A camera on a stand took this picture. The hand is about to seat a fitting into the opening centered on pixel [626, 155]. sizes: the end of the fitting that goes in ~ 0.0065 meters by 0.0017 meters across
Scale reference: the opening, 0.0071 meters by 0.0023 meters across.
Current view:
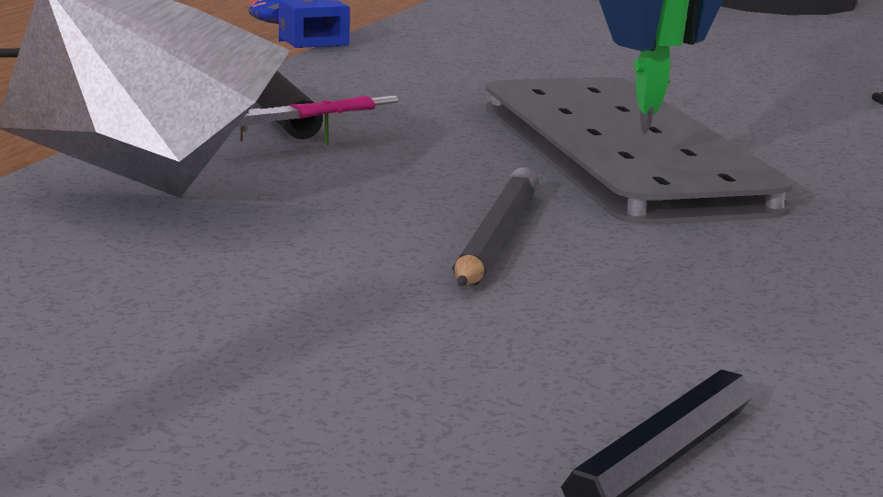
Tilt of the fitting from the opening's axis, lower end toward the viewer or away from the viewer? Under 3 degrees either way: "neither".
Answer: away
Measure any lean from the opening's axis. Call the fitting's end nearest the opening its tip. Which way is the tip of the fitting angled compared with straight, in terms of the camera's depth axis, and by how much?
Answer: Away from the camera, 9.5°
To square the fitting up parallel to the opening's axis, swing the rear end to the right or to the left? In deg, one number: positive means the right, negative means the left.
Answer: -4.1
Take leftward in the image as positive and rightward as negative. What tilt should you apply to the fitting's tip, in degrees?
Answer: -4.1°
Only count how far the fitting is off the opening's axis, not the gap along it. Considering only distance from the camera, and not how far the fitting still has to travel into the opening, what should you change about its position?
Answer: Move it farther from the camera
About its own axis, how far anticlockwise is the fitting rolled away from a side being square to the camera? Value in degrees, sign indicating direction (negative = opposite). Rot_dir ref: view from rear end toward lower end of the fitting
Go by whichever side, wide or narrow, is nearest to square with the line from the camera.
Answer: +21.3
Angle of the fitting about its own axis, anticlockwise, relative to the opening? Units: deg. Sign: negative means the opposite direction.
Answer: -2.6
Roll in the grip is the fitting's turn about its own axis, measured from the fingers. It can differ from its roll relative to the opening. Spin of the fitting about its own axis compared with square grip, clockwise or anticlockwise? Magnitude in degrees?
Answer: clockwise, 26.8 degrees
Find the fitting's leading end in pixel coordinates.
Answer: (643,132)
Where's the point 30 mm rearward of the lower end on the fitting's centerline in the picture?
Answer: (659,28)
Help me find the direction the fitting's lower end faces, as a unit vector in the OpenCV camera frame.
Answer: [-0.08, 0.88, 0.47]
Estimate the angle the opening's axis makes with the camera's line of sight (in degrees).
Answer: 75.1 degrees
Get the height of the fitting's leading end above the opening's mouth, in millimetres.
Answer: 8.9 mm
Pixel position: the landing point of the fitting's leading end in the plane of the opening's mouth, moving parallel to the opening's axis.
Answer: (641,164)
